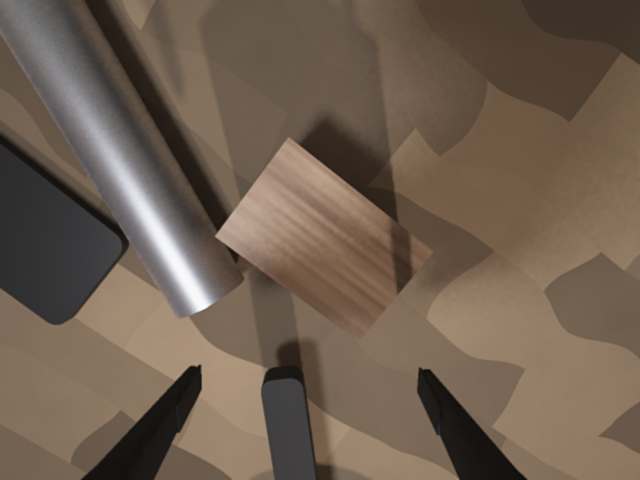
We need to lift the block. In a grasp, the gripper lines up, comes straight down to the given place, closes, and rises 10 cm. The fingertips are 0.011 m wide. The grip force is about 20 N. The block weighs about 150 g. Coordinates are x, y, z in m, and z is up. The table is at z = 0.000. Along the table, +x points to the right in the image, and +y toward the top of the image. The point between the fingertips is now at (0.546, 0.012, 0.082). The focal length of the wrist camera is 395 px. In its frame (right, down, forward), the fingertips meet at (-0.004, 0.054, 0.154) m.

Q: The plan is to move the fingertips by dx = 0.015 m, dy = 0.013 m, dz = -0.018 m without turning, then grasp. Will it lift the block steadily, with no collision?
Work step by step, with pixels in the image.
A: Open fingertips: (247, 326) and (443, 329)
Their height above the table: 0.065 m
Way in: clear.
The fingers overlap it by 0.003 m from their tips.
They meet a corner or a slope.
That's too steep for friction to hold.
Answer: No
